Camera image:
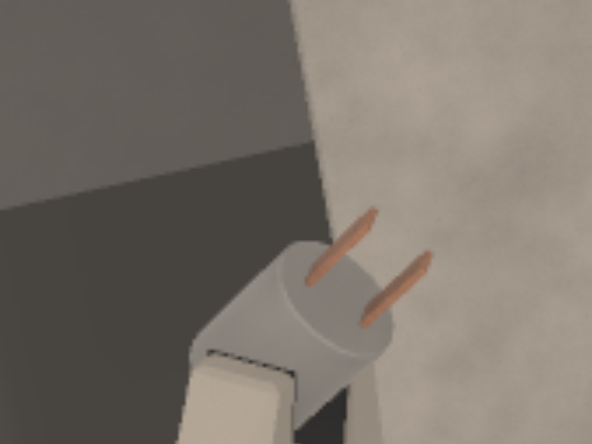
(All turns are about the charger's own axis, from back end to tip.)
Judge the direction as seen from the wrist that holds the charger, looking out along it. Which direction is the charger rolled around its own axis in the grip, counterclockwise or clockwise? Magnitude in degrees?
Clockwise, 12.6 degrees
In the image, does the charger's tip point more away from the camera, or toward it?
Toward
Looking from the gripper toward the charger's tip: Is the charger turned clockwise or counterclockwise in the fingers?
Clockwise
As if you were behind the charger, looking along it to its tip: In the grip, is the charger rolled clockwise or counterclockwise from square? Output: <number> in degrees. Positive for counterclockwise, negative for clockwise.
-12.6
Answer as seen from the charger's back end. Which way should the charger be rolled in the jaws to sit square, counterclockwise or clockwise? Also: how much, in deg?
Counterclockwise, 12.6 degrees
